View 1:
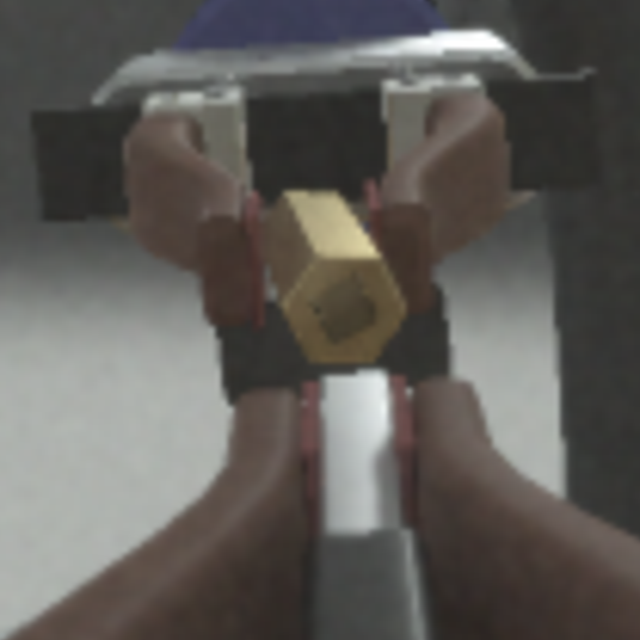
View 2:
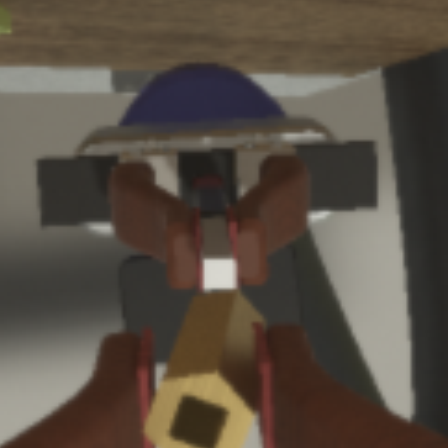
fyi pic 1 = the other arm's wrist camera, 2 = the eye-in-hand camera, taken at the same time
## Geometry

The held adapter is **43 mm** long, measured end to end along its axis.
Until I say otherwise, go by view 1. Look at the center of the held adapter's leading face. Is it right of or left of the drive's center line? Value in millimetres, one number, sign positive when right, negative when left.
-0.5
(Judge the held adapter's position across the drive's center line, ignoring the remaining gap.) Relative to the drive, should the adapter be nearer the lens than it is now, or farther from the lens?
Farther
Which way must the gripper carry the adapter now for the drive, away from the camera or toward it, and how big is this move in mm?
Away from the camera, 1.5 mm.
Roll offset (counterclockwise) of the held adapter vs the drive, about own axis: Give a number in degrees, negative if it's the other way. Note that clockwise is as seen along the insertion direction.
-22
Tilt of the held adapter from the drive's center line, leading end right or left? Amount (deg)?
6° right
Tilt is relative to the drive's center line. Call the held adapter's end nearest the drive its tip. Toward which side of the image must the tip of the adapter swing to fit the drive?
Left
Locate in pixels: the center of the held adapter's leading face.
x=345, y=309
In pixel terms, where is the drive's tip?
x=355, y=404
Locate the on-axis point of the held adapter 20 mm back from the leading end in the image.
x=325, y=272
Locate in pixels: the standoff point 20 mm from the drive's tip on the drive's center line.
x=352, y=350
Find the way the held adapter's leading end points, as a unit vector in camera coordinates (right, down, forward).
[0.13, 0.18, -0.97]
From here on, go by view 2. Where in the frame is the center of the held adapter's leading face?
x=222, y=327
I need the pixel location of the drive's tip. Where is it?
x=219, y=274
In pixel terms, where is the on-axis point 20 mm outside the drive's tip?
x=222, y=300
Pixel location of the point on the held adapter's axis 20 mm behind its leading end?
x=212, y=366
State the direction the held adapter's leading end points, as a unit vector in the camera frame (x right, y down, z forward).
[0.11, -0.21, 0.97]
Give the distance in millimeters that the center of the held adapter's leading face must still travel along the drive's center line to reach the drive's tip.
32.7 mm
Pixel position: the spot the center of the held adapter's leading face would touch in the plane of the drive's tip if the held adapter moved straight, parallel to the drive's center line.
x=217, y=281
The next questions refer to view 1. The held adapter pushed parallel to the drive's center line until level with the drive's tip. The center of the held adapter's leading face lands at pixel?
x=349, y=390
